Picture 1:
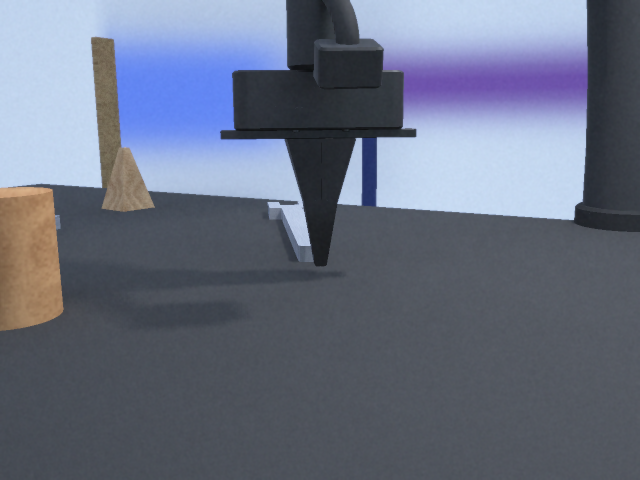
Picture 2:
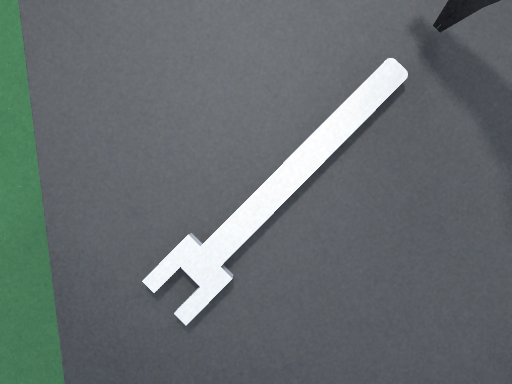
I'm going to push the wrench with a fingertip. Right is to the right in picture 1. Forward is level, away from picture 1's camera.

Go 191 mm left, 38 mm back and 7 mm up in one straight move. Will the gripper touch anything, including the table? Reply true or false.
false
